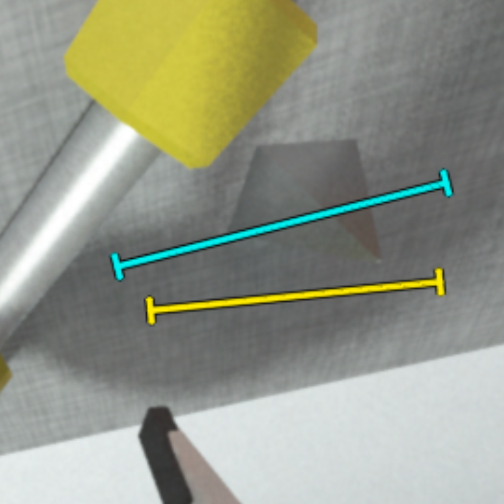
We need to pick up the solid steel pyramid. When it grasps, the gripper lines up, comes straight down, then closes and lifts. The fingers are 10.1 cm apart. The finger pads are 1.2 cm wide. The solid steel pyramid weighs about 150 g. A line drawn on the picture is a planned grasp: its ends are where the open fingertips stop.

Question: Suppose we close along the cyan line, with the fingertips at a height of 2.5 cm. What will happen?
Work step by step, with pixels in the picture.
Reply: Open fingertips: (117, 266) and (446, 182)
Way in: clear.
The fingers overlap it by 2.5 cm from their tips.
Width at the pads: 1.7 cm
Once gripped, the pads press on it about 20° from head-on.
Weight: about 150 g
Center of mass: (307, 204), 0.3 cm horizontally from the middle of where it's gripped
The pads can hold that.
Answer: It's held firmly, and lifts cleanly.
